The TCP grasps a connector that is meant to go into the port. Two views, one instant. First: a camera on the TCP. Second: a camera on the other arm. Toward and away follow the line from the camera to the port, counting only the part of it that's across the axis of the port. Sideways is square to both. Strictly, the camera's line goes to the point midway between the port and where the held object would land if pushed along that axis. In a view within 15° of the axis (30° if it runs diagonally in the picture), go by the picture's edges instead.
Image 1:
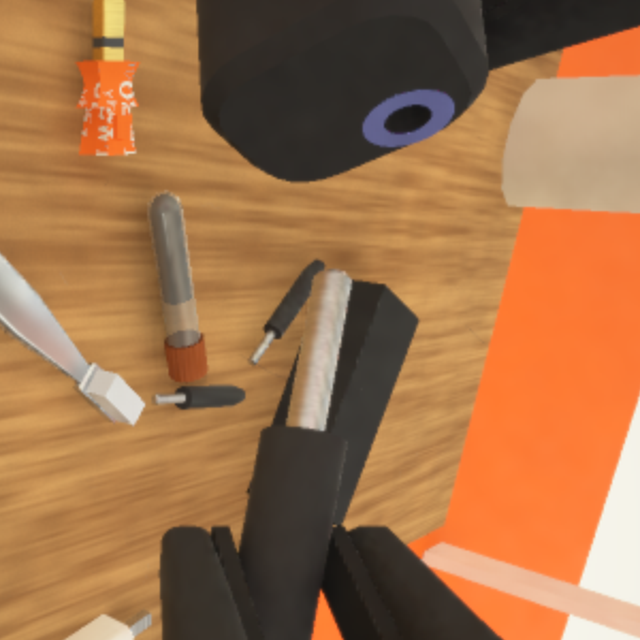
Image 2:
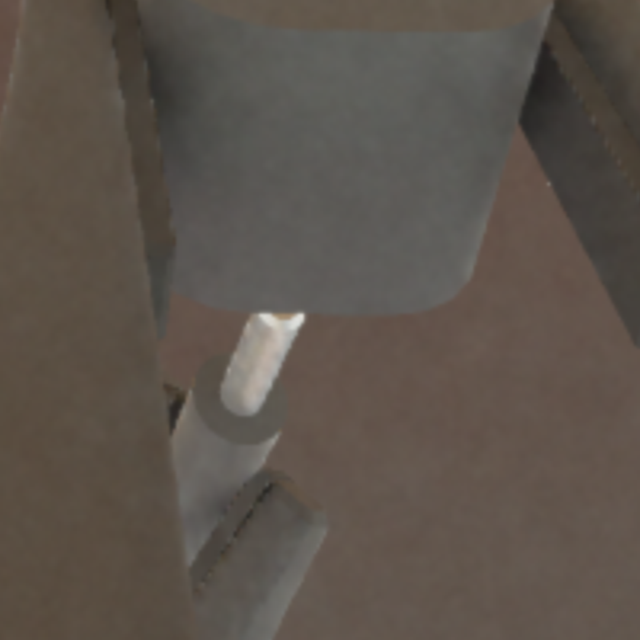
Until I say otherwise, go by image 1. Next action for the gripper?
Tilt the connector's back end 14° to the right and 2° nearer to the camera, pivoting on its tip. Move the connector 8.7 mm to the right. Then guide it straight in.
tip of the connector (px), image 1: (333, 274)
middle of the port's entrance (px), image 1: (407, 119)
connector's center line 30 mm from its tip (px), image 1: (282, 548)
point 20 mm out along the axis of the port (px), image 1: (424, 292)
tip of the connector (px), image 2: (281, 305)
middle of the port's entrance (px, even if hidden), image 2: (375, 239)
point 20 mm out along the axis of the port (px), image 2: (332, 418)
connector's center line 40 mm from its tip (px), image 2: (199, 487)
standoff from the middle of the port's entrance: 16.3 mm
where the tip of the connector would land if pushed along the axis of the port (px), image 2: (310, 159)
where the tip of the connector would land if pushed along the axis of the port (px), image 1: (323, 138)
